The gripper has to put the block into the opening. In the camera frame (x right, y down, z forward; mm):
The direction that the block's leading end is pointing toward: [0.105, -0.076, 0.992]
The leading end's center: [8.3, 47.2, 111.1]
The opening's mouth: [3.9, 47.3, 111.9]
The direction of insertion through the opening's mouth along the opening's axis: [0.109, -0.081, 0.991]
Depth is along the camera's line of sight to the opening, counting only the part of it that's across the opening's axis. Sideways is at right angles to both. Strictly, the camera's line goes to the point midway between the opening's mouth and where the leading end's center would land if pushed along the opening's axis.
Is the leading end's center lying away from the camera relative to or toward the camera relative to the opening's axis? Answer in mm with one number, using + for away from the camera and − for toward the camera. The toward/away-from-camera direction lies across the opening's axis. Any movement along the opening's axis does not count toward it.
-0.6

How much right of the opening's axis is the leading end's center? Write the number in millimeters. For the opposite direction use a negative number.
4.4

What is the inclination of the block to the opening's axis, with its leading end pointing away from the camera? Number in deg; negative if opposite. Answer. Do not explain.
0
